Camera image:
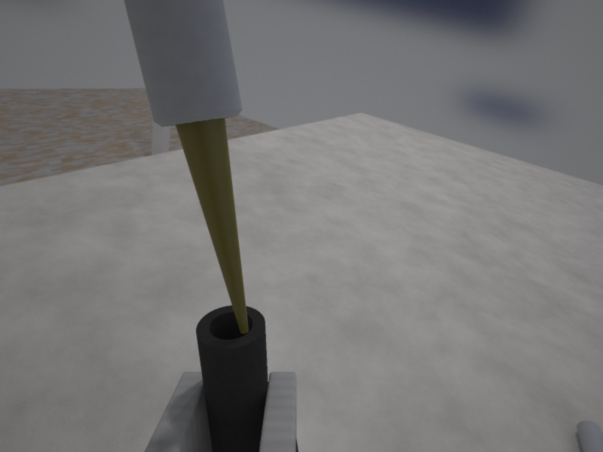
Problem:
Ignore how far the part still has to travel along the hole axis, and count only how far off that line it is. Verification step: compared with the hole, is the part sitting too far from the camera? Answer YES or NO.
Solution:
NO
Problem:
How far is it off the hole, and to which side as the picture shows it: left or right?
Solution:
2.6 mm to the right
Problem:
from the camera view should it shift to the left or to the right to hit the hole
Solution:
to the left
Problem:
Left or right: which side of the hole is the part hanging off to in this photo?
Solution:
right
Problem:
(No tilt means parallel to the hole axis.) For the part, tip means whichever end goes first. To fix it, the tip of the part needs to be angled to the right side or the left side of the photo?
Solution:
It needs to be angled to the left side.
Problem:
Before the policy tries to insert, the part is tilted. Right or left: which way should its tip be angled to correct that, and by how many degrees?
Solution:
Left, 6 degrees
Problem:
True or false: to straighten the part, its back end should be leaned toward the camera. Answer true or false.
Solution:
true
